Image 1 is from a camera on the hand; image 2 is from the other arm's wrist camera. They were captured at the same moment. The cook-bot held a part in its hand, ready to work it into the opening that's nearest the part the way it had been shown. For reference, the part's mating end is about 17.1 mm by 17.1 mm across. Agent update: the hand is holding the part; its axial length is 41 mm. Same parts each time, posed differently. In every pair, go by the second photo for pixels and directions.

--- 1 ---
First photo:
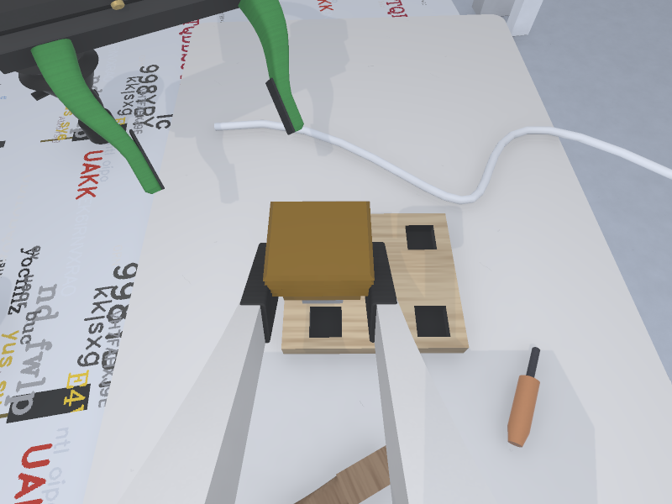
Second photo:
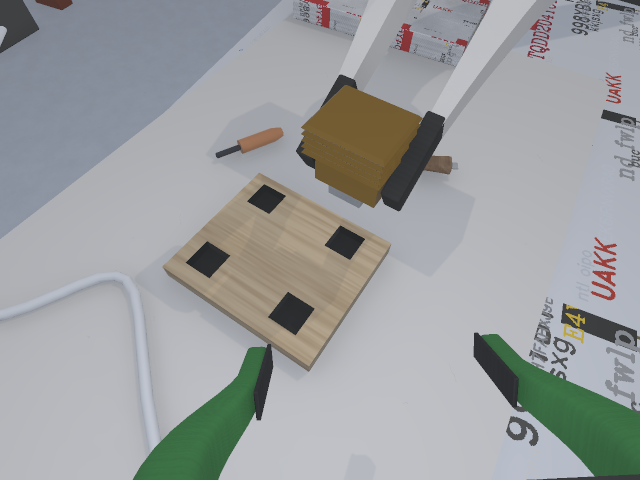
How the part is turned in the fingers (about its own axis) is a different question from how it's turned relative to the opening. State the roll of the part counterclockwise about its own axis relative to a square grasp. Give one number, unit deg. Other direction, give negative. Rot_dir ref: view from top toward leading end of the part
0
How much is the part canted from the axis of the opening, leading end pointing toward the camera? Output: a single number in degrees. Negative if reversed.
0
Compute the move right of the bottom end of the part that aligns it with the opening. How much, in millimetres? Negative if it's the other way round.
0.0
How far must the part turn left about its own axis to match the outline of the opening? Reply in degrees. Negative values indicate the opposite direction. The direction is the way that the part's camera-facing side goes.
0
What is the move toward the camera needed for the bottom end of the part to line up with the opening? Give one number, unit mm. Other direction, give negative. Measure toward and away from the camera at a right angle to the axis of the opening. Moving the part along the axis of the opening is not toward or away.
0.0
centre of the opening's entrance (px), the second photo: (344, 242)
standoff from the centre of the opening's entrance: 45.8 mm

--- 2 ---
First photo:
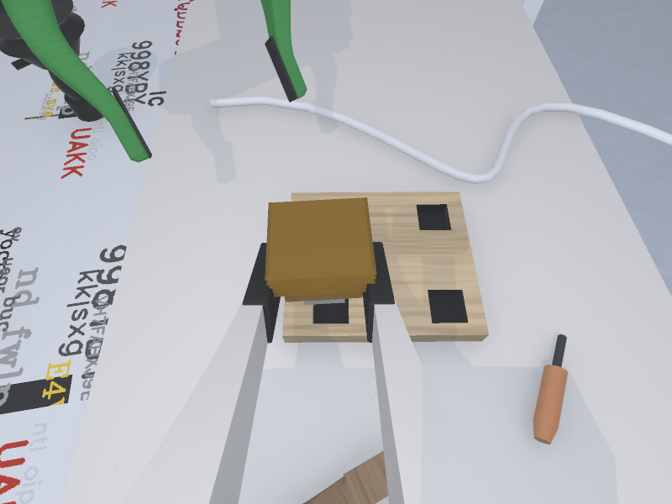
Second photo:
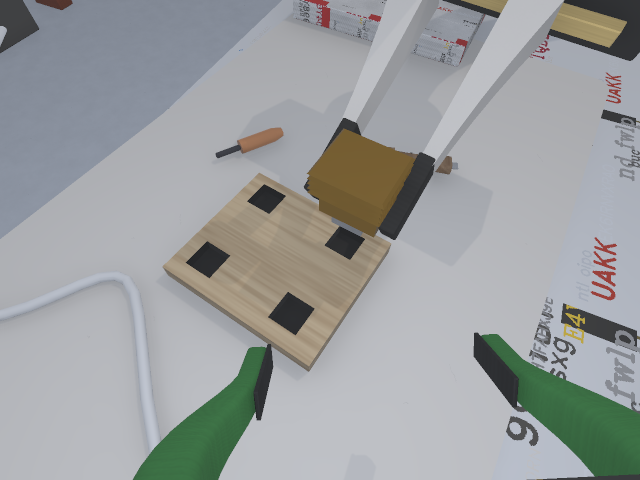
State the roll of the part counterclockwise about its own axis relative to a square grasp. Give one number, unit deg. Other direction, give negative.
3
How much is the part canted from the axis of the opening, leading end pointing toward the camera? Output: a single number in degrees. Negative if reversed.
-2
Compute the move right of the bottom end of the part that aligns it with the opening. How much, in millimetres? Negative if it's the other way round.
-2.6
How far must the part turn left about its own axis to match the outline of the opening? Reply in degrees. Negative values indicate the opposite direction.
3
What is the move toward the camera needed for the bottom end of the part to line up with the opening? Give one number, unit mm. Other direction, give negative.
-0.7
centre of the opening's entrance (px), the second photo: (344, 242)
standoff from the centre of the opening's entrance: 24.6 mm

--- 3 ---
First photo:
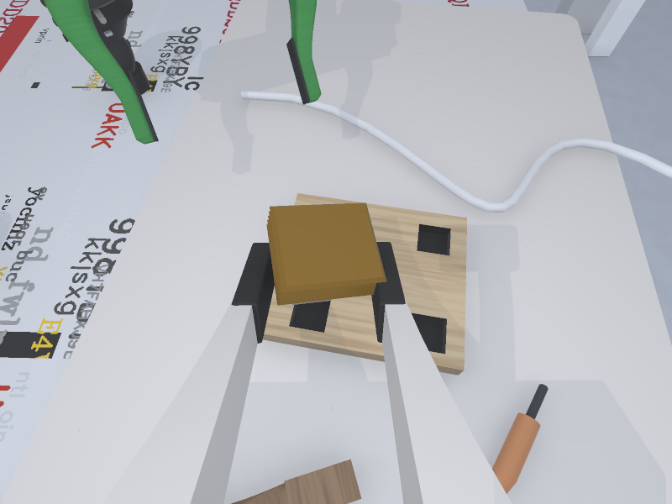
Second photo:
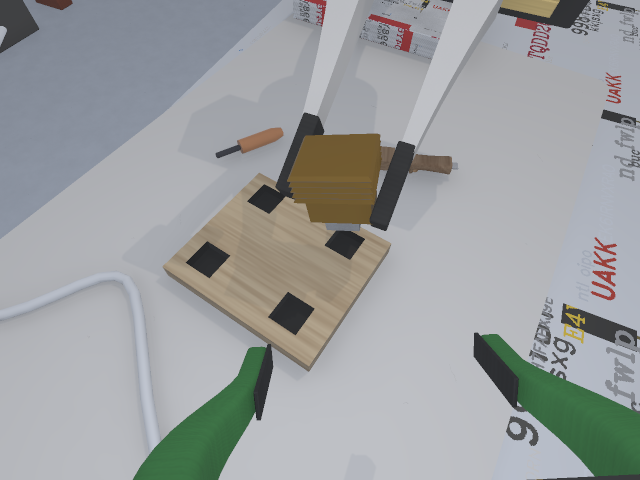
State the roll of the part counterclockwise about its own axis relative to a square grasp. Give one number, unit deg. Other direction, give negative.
11
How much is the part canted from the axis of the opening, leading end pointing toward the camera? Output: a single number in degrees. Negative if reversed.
6
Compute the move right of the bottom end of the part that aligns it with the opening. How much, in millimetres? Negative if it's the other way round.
1.3
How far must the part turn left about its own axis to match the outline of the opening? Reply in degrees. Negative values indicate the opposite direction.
22
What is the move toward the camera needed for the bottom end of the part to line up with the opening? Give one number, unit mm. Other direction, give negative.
-2.8
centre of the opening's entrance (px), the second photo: (344, 242)
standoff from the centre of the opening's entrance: 25.7 mm

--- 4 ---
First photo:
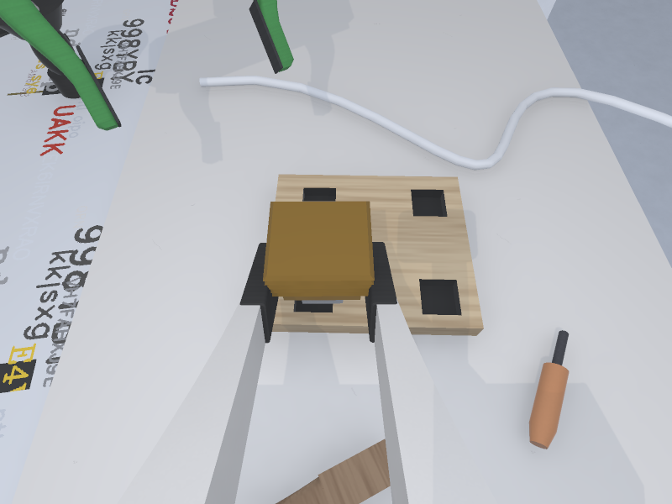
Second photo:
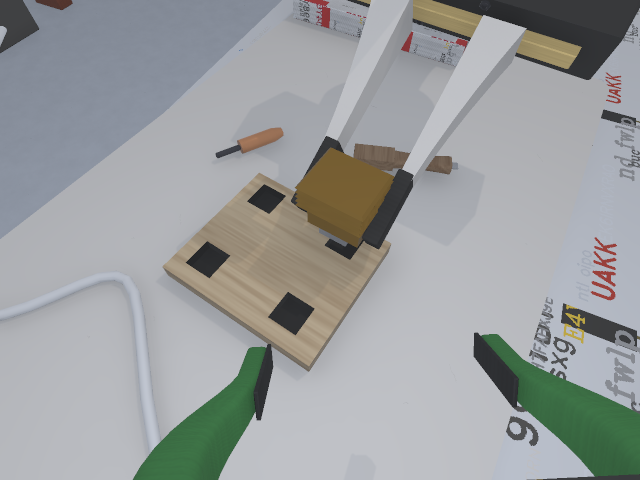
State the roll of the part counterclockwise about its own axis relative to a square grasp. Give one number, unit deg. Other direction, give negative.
0
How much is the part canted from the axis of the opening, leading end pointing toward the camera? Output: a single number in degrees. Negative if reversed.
0
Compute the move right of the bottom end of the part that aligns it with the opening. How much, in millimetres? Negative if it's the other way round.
4.0
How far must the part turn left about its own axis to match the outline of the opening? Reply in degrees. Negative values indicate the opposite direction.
2
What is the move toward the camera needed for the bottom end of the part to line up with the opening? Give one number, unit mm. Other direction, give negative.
1.8
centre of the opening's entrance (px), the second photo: (344, 242)
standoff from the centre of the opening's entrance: 9.1 mm

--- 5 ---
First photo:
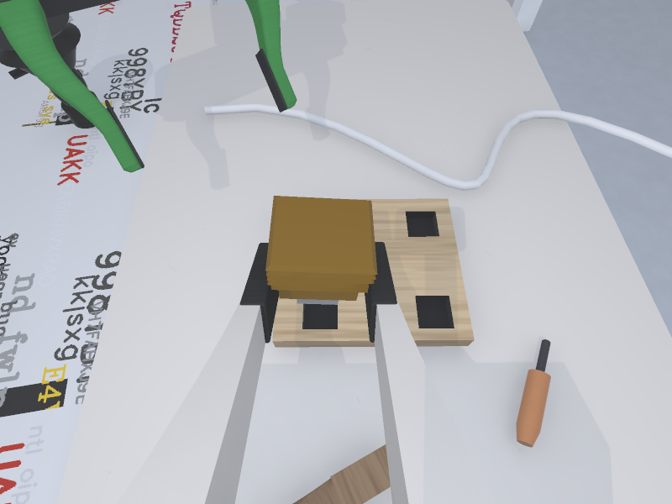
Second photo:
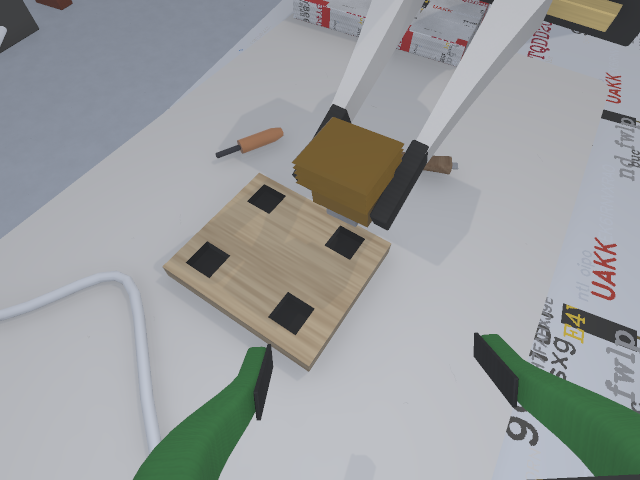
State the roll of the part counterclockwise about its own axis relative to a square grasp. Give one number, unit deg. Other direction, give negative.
0
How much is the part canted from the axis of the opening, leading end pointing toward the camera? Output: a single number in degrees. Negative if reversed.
-2
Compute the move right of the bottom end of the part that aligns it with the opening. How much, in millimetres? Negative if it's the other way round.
0.0
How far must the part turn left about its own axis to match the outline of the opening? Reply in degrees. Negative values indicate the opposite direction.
0
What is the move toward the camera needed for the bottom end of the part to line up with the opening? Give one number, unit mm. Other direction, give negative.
0.1
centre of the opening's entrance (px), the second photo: (344, 242)
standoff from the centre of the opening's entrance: 30.5 mm
